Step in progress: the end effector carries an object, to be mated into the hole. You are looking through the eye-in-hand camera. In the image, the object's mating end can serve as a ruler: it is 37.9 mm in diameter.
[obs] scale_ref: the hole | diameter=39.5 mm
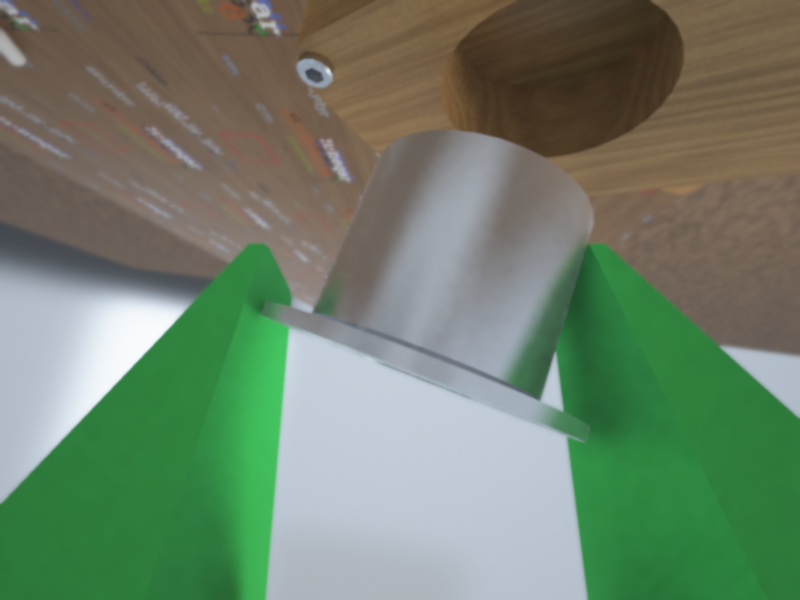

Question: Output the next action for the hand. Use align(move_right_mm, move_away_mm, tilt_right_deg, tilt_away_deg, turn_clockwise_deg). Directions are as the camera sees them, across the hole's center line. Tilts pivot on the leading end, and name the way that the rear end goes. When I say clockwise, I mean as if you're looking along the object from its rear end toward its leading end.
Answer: align(10.3, 0.4, 12, 4, 0)
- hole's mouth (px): (547, 95)
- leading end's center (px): (476, 206)
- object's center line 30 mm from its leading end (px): (417, 366)
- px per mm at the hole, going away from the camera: 4.1
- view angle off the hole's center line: 50.1°
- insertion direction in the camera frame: [0.16, -0.97, 0.19]
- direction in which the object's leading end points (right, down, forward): [0.36, -0.91, 0.19]
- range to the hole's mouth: 8.2 cm
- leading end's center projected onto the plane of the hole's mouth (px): (490, 95)
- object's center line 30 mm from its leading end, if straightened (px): (454, 377)
